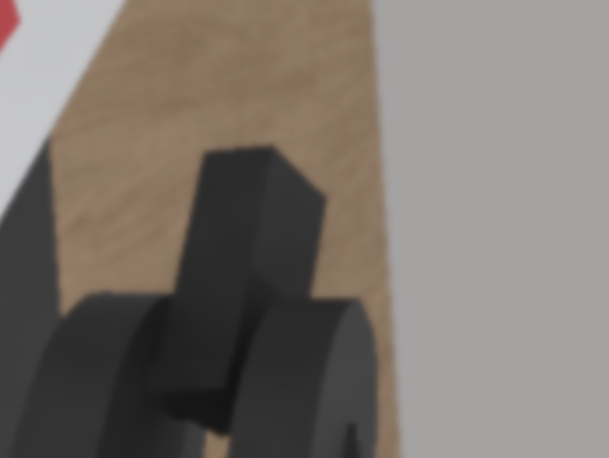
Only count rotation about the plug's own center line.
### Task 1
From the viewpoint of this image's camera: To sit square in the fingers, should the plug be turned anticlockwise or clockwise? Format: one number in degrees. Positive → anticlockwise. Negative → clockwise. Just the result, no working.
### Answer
-15
